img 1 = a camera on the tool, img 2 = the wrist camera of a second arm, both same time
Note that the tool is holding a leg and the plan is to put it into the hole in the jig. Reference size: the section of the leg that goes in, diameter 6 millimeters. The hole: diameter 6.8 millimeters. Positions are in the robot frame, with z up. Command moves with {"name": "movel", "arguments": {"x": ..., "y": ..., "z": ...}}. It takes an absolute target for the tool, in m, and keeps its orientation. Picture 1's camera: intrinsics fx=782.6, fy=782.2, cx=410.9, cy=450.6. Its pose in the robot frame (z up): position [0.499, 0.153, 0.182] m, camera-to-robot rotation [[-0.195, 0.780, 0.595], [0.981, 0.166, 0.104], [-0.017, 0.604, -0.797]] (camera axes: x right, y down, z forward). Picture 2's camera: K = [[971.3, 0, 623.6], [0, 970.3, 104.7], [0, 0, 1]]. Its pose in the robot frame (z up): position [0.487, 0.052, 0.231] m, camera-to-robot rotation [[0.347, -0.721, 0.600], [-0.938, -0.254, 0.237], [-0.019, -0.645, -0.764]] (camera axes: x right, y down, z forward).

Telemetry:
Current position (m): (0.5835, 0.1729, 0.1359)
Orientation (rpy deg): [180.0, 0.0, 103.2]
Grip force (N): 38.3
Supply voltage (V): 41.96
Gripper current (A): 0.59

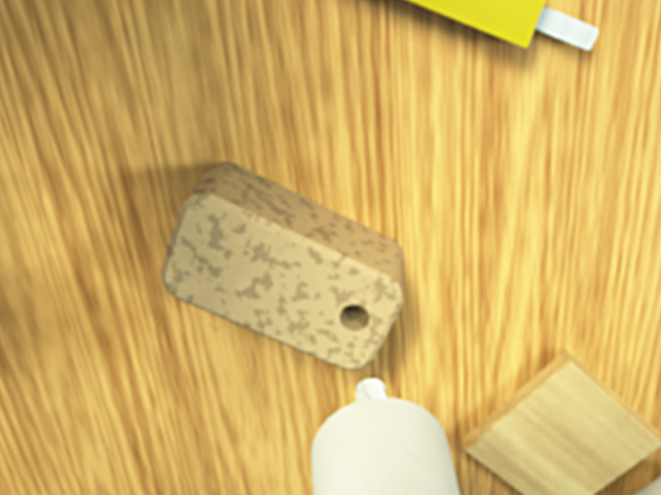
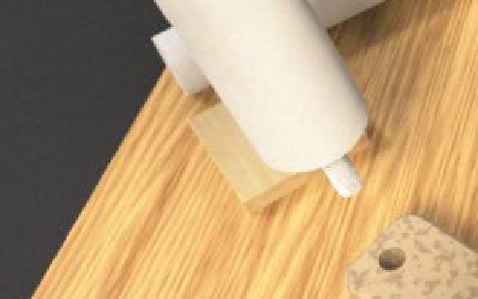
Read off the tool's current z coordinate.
0.1359 m
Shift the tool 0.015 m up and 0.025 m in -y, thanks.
{"name": "movel", "arguments": {"x": 0.5835, "y": 0.1479, "z": 0.1509}}
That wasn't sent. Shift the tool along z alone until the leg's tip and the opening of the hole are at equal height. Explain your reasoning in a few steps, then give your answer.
Now at (0.5835, 0.1729, 0.1359)
Move by (0.0000, 0.0000, -0.0267)
x: 0.5835 + 0.0000 = 0.5835
y: 0.1729 + 0.0000 = 0.1729
z: 0.1359 - 0.0267 = 0.1092
Final answer: {"name": "movel", "arguments": {"x": 0.5835, "y": 0.1729, "z": 0.1092}}
